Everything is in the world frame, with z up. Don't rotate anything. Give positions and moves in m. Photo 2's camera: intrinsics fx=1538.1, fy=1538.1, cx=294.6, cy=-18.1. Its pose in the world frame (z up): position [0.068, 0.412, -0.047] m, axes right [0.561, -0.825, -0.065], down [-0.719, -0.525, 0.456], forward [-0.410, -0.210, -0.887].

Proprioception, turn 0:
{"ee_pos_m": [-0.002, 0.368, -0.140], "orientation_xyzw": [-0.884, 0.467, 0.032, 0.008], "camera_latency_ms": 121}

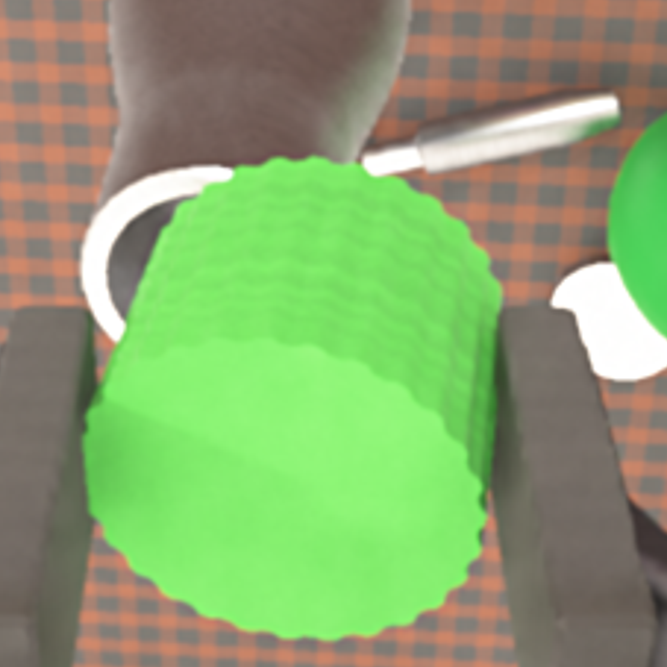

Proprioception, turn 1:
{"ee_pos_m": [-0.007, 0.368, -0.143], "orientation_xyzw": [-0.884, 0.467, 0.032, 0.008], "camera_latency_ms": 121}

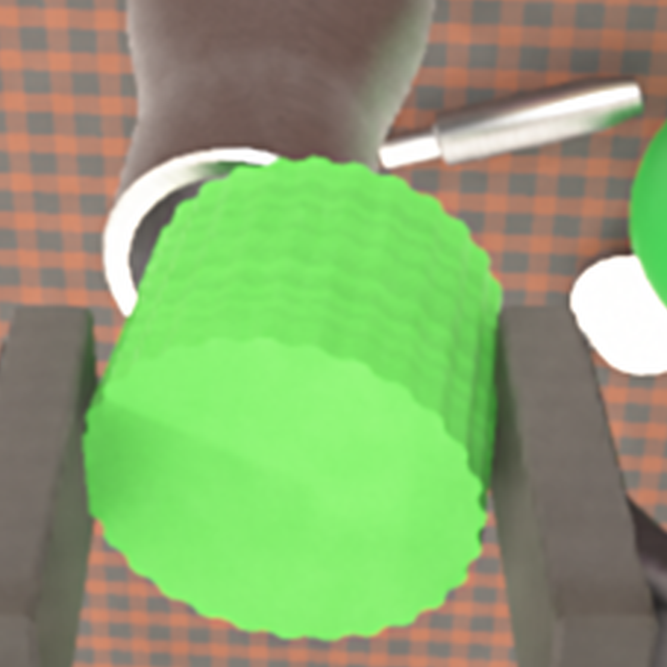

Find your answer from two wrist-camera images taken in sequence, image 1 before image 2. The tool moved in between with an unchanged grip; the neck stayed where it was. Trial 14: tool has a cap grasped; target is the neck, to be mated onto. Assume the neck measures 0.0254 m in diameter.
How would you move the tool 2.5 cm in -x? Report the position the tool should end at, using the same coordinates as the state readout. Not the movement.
[-0.032, 0.368, -0.143]
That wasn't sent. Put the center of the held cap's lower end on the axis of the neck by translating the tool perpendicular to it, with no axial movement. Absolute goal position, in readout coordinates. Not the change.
[-0.014, 0.374, -0.143]
